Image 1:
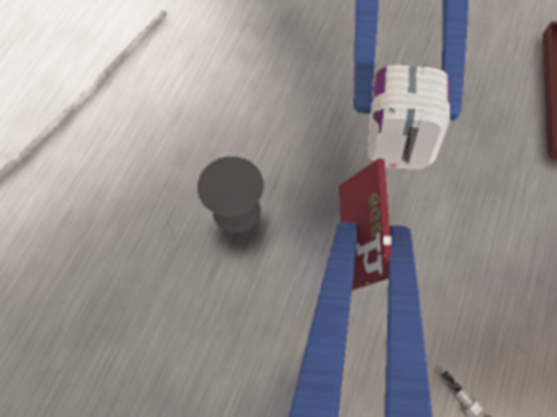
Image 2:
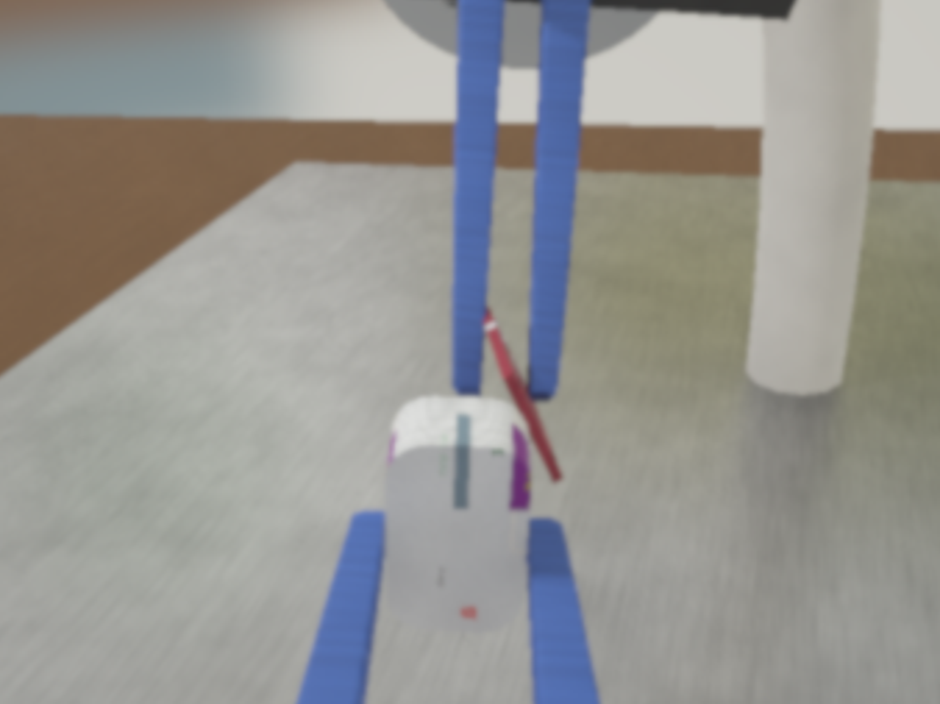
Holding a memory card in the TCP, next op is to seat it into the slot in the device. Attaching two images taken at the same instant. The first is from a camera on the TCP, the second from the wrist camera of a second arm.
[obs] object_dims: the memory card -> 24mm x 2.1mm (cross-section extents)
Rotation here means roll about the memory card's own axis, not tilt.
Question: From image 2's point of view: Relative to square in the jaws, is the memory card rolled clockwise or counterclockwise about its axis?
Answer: counterclockwise

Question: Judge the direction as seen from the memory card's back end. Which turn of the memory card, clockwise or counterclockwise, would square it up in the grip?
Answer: counterclockwise
